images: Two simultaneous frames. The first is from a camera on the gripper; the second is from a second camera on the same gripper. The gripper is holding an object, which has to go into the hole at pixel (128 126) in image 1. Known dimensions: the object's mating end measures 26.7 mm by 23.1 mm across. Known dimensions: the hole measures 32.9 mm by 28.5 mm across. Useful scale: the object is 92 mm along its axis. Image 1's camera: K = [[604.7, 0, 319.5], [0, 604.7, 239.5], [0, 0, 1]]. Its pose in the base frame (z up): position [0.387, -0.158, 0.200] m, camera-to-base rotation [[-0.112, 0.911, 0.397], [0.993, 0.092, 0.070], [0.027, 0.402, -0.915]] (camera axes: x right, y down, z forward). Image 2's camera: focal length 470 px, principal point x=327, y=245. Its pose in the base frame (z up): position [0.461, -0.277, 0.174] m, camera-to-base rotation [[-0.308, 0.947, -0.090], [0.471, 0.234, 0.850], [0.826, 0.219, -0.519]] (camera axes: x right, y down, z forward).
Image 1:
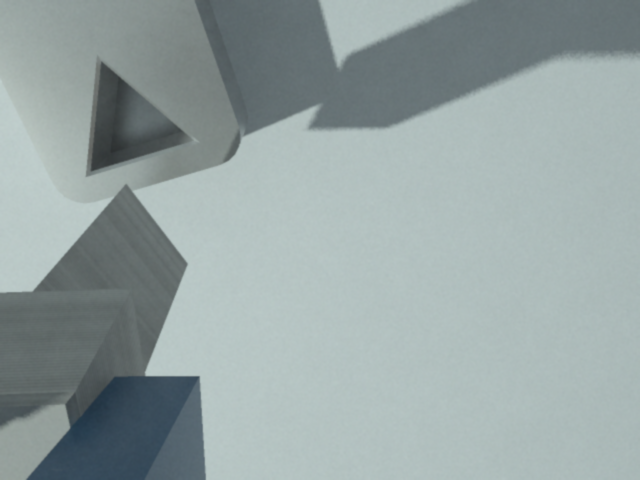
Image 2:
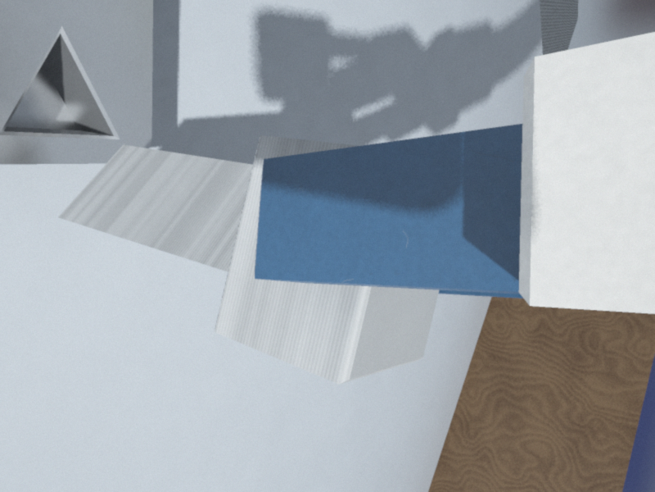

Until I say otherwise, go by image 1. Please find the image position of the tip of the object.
x=134, y=238

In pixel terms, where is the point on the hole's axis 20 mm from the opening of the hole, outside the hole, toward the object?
x=107, y=144

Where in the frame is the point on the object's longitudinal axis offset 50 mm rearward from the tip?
x=69, y=340

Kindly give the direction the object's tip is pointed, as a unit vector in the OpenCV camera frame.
[-0.03, -0.39, 0.92]

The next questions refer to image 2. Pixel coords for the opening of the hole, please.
x=64, y=101

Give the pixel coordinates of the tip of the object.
x=110, y=198

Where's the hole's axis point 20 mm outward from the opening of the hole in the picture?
x=103, y=106

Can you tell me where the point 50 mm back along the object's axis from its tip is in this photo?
x=243, y=231

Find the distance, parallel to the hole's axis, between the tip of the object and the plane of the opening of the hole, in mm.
25.7 mm

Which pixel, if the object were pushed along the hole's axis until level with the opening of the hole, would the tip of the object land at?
x=62, y=184

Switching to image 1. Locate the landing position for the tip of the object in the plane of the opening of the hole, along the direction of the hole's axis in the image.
x=156, y=205

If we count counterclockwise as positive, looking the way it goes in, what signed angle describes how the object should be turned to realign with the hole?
15°

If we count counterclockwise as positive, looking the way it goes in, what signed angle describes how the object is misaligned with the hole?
-15°

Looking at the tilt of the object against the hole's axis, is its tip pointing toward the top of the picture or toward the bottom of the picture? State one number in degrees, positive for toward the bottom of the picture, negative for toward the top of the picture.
1

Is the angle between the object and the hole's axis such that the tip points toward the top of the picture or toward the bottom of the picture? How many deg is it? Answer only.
Down, 1 degree

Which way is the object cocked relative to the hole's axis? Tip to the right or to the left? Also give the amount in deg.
0 degrees

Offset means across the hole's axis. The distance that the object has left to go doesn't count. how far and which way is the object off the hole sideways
5.4 mm right

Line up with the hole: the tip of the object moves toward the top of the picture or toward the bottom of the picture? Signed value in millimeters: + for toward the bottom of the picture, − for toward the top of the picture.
-24.2

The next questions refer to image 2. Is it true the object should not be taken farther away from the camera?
Yes

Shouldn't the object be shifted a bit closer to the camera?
Yes

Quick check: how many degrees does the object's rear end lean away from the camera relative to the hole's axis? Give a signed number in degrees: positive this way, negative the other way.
1
